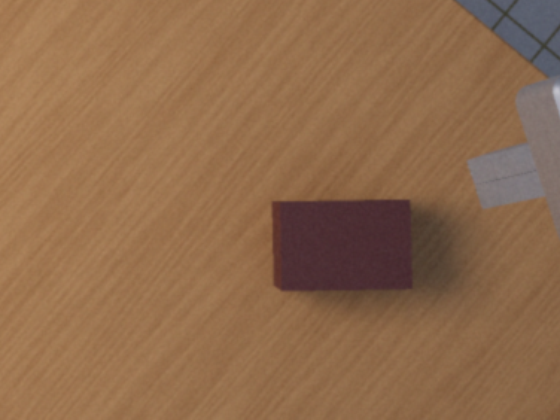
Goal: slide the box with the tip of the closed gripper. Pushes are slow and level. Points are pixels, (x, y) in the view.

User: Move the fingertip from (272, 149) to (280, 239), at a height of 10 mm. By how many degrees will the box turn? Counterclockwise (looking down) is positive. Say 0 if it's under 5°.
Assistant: 24
